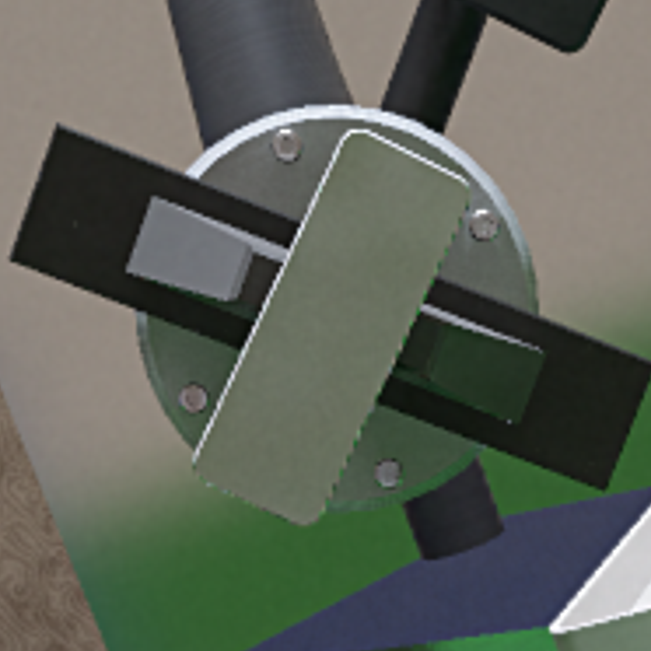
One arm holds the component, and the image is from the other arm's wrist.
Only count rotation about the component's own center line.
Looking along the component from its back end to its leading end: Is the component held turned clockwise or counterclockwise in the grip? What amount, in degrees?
4.5° counterclockwise
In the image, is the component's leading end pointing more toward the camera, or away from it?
Toward
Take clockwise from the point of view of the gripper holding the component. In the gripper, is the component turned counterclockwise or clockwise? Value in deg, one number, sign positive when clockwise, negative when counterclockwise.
-4.5
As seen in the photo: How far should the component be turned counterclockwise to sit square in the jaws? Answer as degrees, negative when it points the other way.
+4.5
